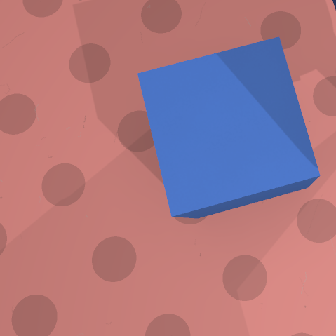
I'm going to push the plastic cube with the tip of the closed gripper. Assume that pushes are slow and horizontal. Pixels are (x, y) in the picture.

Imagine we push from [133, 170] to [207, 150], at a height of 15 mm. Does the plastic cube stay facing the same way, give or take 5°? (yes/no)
yes
